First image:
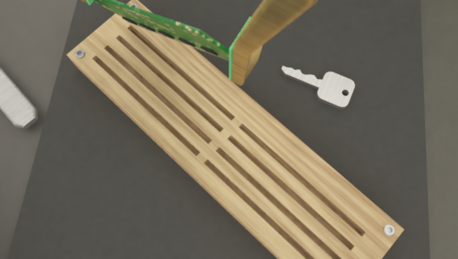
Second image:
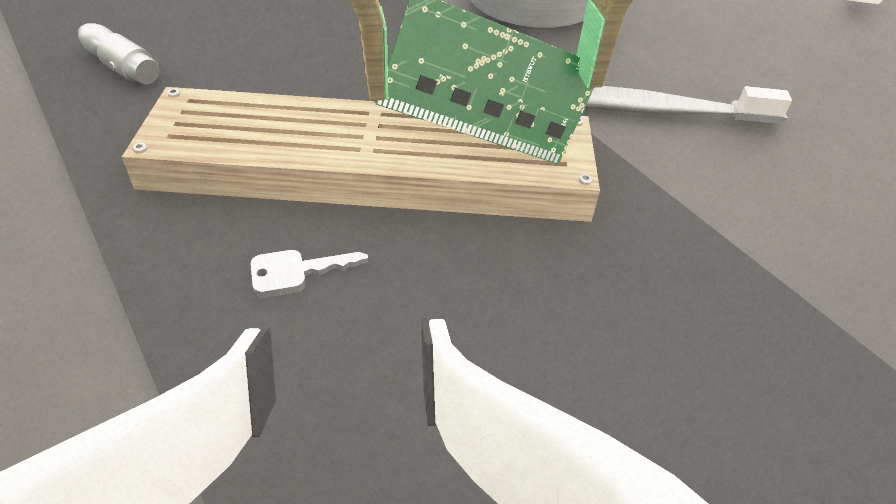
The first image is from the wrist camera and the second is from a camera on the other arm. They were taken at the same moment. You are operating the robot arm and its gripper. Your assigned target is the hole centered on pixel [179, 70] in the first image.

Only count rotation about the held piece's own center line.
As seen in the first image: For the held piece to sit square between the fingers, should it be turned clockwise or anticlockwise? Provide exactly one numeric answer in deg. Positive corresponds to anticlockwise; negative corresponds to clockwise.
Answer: -4.1
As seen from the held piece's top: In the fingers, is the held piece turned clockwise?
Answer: no
